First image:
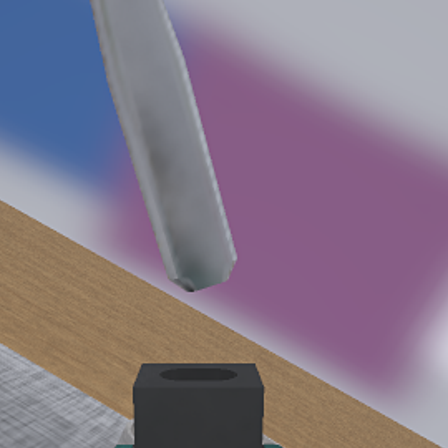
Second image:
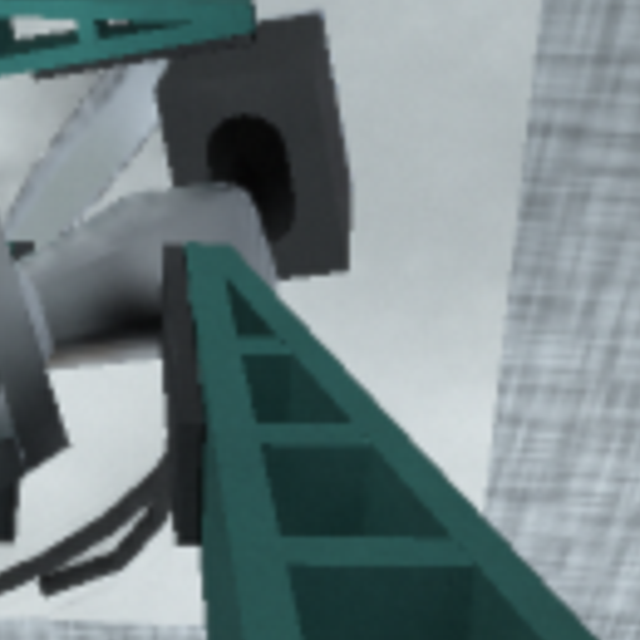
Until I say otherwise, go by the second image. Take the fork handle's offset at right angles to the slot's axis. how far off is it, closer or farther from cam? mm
farther, 2.1 mm
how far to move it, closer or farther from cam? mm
closer, 2.1 mm
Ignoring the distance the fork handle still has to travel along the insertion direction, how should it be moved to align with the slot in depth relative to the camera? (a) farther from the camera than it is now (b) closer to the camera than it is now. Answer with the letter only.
b
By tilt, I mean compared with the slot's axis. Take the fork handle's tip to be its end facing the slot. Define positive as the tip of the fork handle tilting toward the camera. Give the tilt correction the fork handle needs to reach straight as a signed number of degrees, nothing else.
14
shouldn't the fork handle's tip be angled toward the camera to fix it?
yes
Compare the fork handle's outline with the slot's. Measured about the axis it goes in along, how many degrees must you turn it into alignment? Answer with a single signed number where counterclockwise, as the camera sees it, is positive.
-10 degrees
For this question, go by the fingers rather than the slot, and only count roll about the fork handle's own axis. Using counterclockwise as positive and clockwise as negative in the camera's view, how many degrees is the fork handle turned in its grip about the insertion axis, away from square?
+19°
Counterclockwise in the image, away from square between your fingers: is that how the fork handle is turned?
Yes
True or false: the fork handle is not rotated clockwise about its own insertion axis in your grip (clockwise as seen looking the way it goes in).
True
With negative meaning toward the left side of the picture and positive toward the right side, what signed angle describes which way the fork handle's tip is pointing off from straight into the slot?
+9°
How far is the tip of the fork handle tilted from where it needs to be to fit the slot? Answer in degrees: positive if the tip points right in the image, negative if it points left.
+9°
